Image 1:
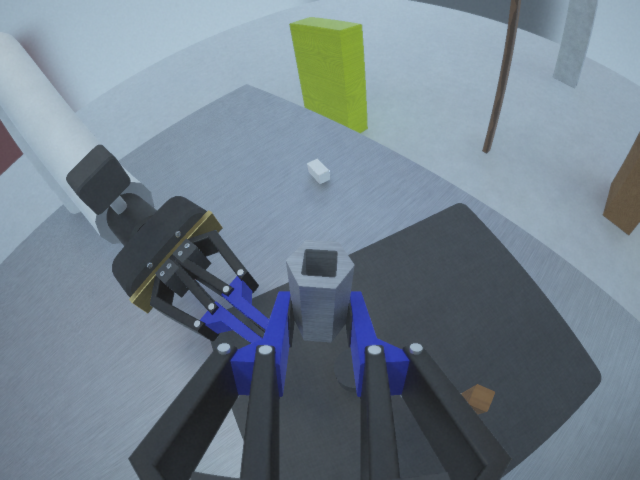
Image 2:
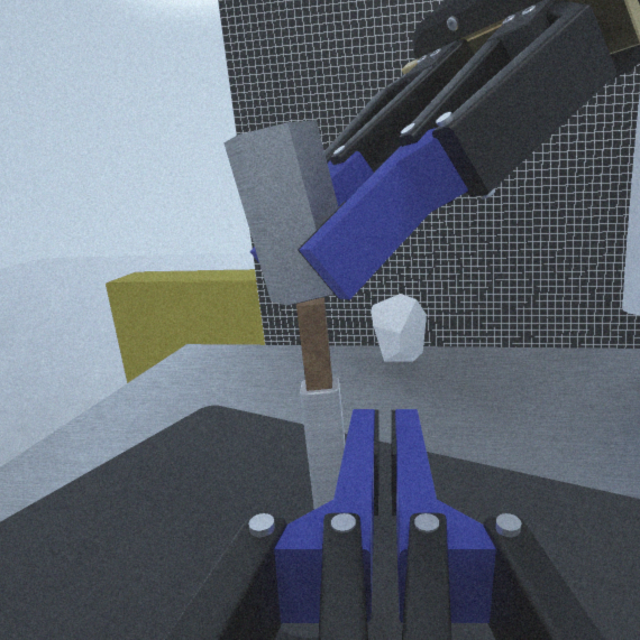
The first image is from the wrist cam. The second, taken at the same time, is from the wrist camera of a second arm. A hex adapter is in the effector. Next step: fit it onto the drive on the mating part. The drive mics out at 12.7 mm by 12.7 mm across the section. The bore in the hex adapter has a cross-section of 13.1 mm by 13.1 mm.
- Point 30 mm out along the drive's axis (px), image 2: [303, 238]
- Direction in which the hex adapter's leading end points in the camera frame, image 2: [0.23, 0.94, 0.26]
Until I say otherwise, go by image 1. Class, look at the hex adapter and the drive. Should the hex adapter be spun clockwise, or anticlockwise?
clockwise
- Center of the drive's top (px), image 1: [482, 397]
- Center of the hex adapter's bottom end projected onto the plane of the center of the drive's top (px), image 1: [326, 339]
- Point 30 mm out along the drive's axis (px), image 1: [503, 388]
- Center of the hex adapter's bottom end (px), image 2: [314, 291]
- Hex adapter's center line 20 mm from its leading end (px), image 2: [295, 225]
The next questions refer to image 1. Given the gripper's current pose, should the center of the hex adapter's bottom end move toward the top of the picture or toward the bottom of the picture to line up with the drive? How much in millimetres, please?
43.8 mm down
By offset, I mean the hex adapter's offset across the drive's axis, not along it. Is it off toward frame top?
Yes
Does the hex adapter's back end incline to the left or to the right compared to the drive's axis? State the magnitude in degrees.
7 degrees right
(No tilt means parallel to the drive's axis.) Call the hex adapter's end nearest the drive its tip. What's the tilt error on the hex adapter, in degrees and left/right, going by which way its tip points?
7° left
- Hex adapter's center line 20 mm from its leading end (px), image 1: [319, 300]
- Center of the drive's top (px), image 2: [310, 301]
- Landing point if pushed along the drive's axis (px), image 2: [323, 380]
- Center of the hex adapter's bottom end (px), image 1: [319, 321]
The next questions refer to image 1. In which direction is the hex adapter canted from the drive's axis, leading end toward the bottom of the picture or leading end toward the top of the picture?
Down
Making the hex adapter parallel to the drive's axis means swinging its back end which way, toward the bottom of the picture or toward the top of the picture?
Down
